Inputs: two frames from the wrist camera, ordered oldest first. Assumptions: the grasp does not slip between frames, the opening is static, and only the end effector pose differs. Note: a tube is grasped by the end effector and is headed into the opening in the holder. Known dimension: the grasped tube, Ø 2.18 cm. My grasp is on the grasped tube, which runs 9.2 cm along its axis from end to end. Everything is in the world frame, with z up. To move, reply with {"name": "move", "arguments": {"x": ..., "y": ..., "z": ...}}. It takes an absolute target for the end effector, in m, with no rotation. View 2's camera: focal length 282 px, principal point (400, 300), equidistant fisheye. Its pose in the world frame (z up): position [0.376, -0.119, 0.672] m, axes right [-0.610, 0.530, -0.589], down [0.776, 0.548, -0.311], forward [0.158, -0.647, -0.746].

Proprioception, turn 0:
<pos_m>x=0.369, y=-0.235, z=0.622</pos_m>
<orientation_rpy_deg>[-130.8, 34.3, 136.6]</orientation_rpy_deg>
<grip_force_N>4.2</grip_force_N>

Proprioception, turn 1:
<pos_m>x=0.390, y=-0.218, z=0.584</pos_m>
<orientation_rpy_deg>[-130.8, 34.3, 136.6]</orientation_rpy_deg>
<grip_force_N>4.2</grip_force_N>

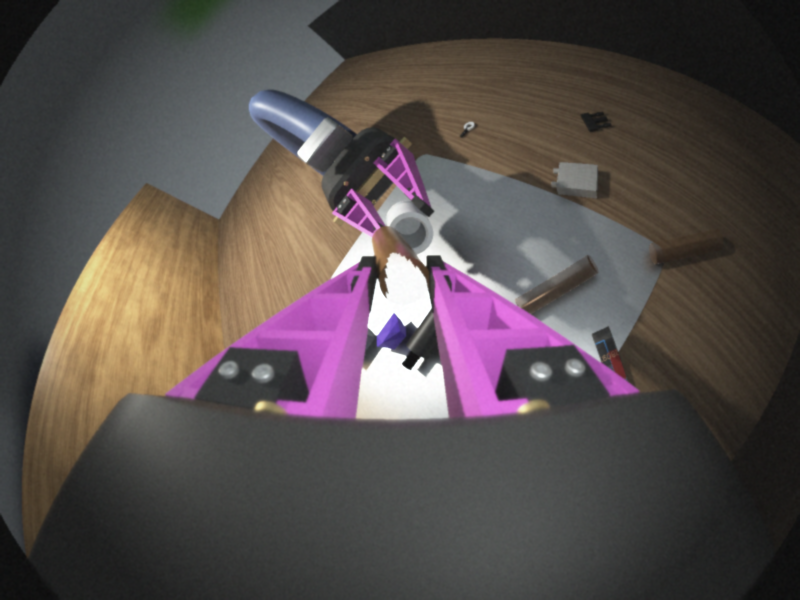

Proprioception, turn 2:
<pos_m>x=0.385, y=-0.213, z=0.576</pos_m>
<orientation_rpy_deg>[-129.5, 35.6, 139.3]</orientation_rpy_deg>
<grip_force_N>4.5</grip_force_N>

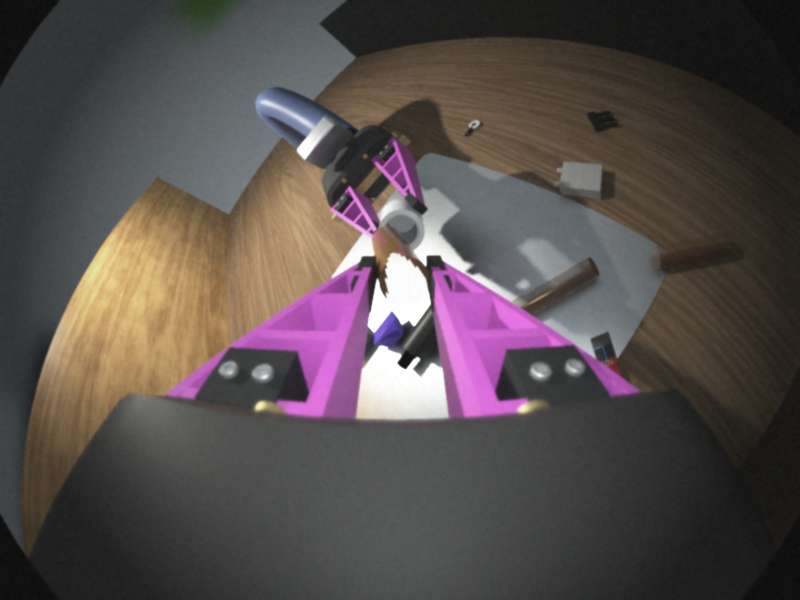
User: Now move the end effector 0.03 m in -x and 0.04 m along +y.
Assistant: {"name": "move", "arguments": {"x": 0.355, "y": -0.173, "z": 0.576}}
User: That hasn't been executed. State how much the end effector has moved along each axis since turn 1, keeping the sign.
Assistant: x=-0.005, y=0.005, z=-0.008
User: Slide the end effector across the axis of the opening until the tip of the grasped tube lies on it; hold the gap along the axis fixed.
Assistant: {"name": "move", "arguments": {"x": 0.374, "y": -0.208, "z": 0.573}}
